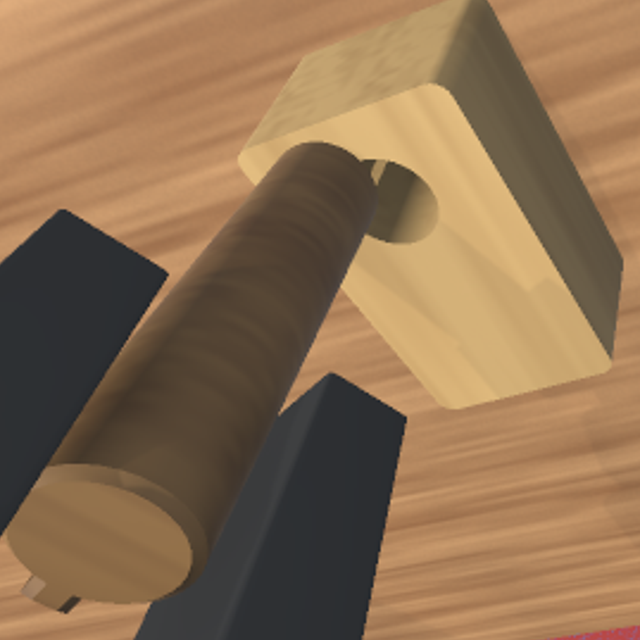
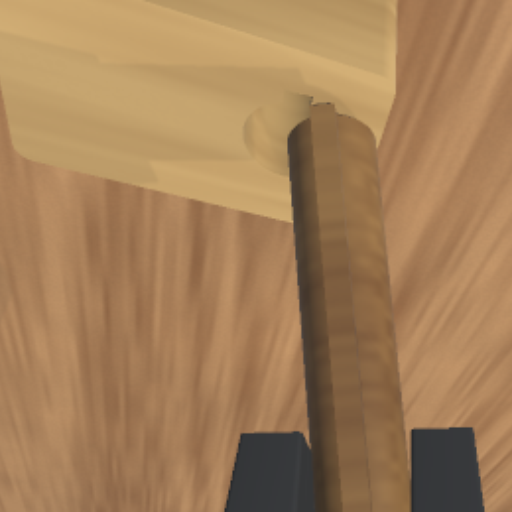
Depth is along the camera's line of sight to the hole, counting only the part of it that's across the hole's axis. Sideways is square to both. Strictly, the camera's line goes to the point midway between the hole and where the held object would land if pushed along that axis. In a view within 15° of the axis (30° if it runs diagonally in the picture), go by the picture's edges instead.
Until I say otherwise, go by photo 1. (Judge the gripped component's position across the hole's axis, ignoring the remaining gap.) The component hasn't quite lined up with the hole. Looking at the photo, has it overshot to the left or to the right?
It has overshot to the left.
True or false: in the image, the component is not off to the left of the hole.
False
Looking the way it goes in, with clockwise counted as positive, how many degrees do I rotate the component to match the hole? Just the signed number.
+21
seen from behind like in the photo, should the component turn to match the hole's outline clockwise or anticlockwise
clockwise
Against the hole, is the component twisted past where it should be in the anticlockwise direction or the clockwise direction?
anticlockwise
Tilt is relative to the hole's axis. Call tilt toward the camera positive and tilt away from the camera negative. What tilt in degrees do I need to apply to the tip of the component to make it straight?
+15°
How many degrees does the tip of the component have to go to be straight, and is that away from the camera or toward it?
15°, toward the camera
